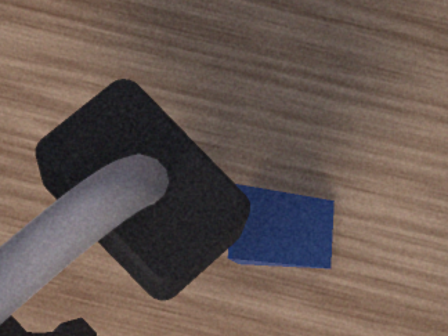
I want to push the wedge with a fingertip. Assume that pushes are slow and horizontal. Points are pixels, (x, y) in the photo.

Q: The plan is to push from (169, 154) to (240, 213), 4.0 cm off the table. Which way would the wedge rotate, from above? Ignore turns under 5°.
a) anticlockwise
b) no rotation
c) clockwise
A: b
